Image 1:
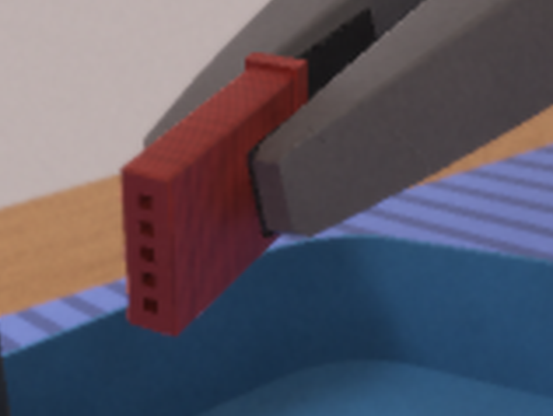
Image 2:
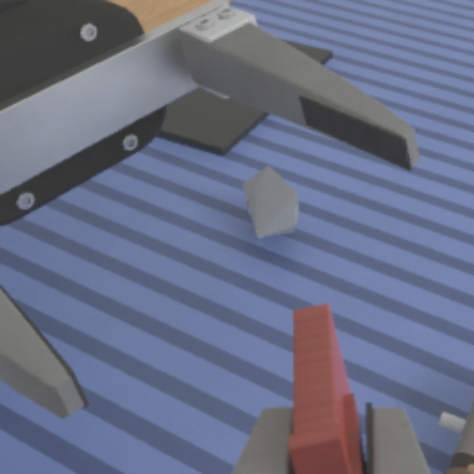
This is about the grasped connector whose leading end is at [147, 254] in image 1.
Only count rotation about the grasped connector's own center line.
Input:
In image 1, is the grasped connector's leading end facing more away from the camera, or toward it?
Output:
toward

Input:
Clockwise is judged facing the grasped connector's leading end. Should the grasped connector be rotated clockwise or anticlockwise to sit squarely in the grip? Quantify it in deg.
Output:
11.3° anticlockwise

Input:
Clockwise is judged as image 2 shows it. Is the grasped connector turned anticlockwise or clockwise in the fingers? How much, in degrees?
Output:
11.3° anticlockwise

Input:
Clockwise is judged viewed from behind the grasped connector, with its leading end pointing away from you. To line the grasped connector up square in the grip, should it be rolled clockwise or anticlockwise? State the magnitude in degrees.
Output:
11.3° clockwise

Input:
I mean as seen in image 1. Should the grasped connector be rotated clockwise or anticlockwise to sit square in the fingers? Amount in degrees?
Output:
11.3° anticlockwise
